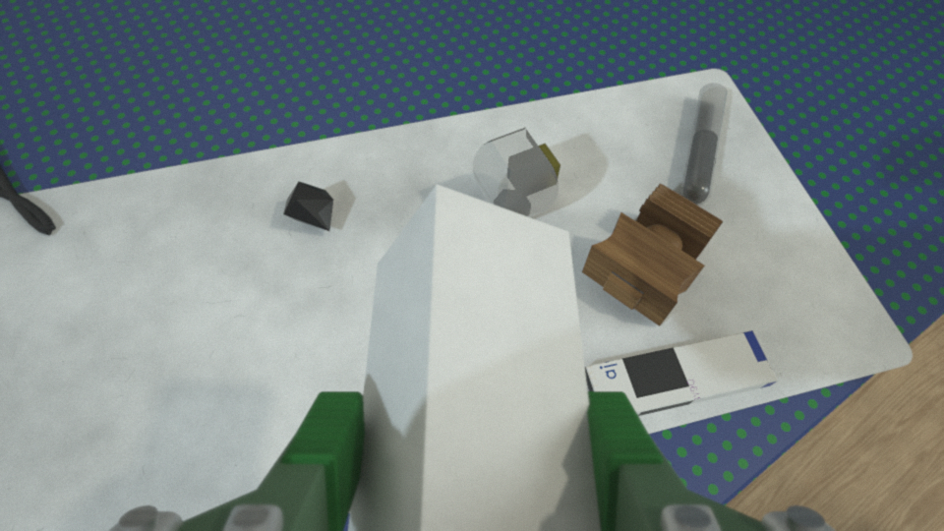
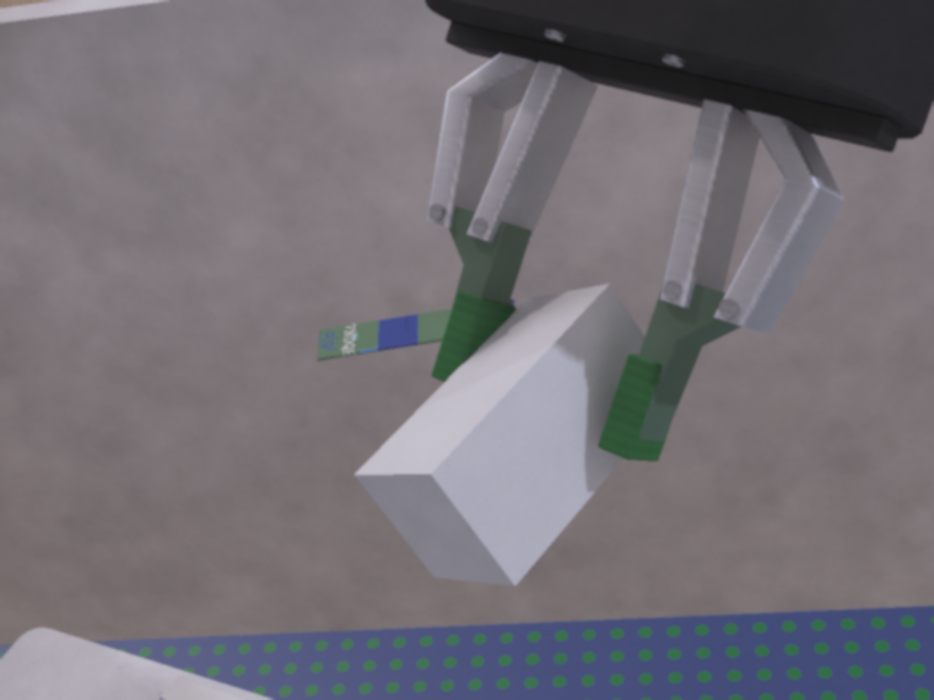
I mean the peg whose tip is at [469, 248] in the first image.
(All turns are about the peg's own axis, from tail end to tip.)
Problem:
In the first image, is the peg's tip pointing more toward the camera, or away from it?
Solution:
Away
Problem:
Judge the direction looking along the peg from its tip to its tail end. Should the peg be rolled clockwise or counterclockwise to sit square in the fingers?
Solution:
Clockwise
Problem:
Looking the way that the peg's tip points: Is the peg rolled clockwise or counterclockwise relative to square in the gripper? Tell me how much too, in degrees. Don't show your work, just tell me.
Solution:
Clockwise, 28.9°
